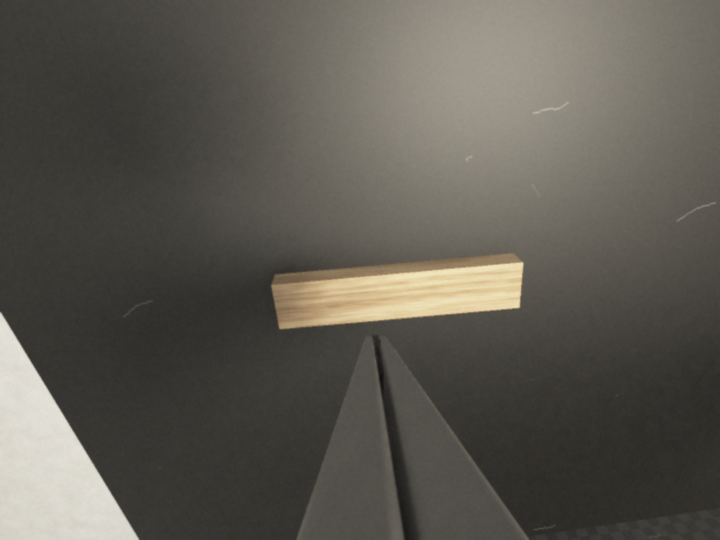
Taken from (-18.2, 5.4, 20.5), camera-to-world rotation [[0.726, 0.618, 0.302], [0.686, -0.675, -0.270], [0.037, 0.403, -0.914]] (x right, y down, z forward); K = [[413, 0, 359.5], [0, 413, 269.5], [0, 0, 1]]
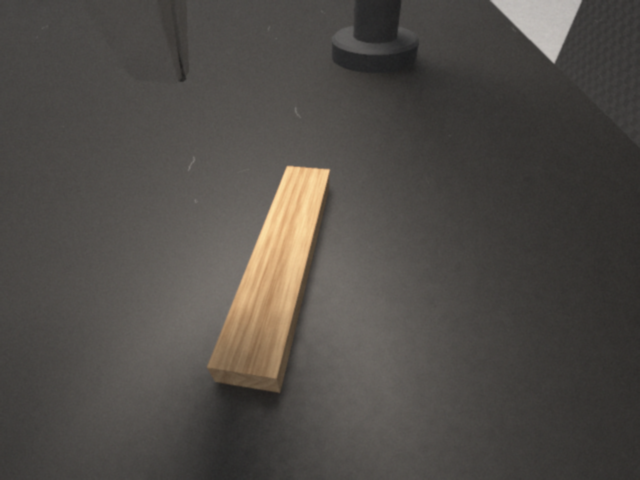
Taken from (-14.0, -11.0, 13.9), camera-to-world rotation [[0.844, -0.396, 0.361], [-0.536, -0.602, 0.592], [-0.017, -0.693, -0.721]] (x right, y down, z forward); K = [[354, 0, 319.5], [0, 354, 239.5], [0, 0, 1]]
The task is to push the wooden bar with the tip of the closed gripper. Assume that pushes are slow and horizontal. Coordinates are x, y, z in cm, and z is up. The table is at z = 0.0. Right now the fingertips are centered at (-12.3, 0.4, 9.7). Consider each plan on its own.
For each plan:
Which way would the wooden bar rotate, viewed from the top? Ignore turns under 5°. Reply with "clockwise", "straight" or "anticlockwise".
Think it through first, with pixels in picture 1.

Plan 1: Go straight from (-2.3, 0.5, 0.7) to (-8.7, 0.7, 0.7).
Center of mass: (396, 291)
Path: (485, 358) to (415, 290)
Looking along the push, its line passes 0.7 cm right of the center of mass.
Pushing on the right turns it counterclockwise.
Answer: anticlockwise

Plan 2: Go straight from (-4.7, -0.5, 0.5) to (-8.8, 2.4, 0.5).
Center of mass: (396, 291)
Path: (446, 343) to (435, 266)
Looking along the push, its line passes 2.3 cm right of the center of mass.
Pushing on the right turns it counterclockwise.
Answer: anticlockwise

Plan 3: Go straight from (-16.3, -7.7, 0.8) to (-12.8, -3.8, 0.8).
Center of mass: (396, 291)
Path: (203, 309) to (302, 300)
The line of the push goes through the center of mass.
That leaves almost no lever to turn it.
Answer: straight

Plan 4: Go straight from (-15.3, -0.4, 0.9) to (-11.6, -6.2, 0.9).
Center of mass: (396, 291)
Path: (306, 225) to (289, 342)
Looking along the push, its line passes 5.3 cm right of the center of mass.
Pushing on the right turns it counterclockwise.
Answer: anticlockwise

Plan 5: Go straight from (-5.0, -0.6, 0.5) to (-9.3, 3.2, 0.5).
Center of mass: (396, 291)
Path: (441, 341) to (441, 249)
Looking along the push, its line passes 2.5 cm right of the center of mass.
Pushing on the right turns it counterclockwise.
Answer: anticlockwise

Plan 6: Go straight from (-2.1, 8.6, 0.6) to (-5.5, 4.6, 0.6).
Center of mass: (396, 291)
Path: (604, 266) to (506, 277)
The line of the push goes through the center of mass.
That leaves almost no lever to turn it.
Answer: straight
